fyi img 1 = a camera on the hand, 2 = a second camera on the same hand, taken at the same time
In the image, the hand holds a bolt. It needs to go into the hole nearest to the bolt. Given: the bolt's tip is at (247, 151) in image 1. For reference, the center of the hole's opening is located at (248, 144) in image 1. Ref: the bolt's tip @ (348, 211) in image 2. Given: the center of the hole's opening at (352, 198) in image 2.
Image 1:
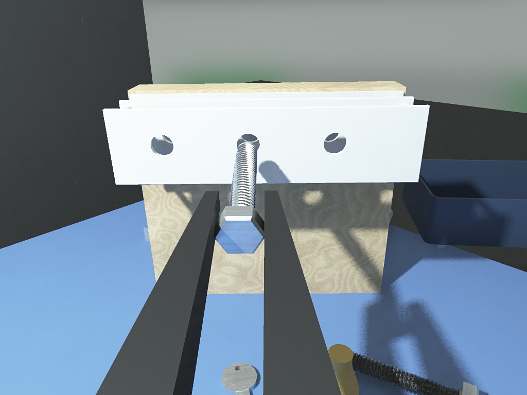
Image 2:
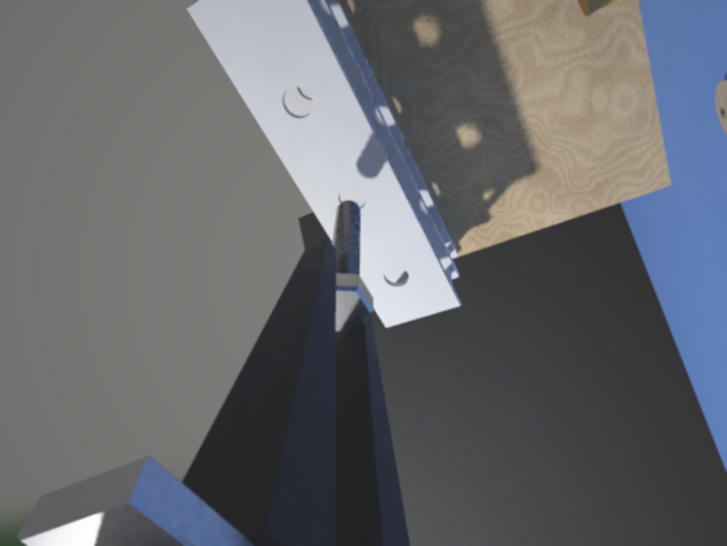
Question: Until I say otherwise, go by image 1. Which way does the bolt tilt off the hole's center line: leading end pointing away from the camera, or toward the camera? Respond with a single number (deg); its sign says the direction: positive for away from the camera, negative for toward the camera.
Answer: -8
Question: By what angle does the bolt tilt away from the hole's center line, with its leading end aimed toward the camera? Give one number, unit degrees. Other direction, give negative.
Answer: 8
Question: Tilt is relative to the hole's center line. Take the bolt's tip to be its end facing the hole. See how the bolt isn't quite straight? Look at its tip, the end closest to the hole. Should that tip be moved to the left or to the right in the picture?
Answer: Right
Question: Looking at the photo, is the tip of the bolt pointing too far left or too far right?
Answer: It's pointing too far left.
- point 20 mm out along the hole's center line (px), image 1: (246, 155)
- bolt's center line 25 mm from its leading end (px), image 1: (245, 172)
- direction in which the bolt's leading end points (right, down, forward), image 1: [0.00, -0.53, 0.85]
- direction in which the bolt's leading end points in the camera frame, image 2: [0.00, -0.53, 0.85]
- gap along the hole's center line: 12 mm
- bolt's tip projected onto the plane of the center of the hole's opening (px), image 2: (352, 199)
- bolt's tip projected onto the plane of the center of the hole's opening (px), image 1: (248, 145)
